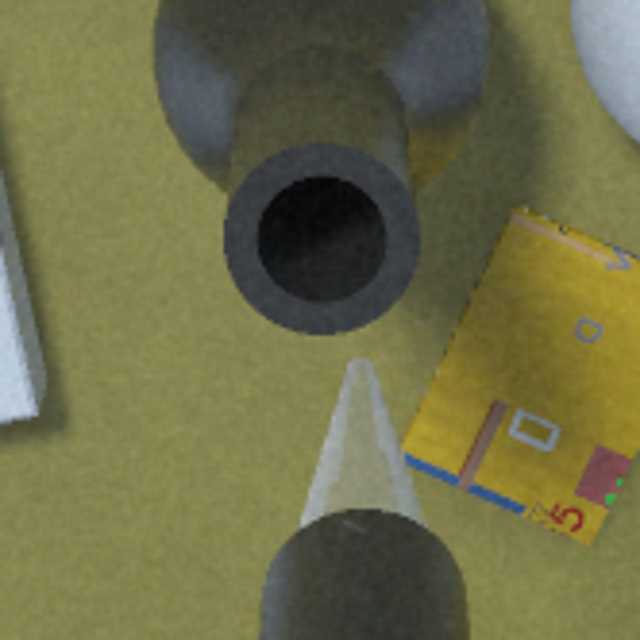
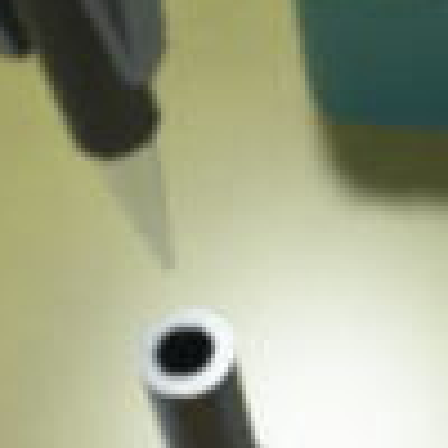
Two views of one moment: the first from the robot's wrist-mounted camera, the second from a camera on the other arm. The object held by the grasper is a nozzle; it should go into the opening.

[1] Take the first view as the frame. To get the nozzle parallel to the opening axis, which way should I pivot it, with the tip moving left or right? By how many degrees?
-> 1° left

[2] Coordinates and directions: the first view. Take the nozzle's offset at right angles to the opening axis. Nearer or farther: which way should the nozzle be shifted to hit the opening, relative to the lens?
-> Nearer

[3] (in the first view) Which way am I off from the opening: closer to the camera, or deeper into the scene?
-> Deeper into the scene.

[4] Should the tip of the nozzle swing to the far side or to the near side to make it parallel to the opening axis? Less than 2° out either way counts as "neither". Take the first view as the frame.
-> Far side

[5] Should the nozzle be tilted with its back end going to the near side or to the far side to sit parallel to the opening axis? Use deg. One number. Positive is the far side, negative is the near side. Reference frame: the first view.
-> -4
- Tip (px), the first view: (360, 371)
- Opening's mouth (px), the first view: (322, 239)
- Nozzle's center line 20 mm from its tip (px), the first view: (362, 491)
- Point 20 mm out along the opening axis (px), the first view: (322, 316)
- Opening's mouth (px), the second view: (185, 351)
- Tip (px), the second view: (168, 265)
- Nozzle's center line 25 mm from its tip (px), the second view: (132, 168)
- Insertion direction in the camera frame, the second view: [0.05, 0.65, 0.76]
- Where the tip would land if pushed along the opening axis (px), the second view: (196, 363)
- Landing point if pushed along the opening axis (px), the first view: (355, 259)

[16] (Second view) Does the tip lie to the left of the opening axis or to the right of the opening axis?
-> Right

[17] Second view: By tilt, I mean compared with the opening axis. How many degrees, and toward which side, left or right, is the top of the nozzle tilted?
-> 2 degrees, left
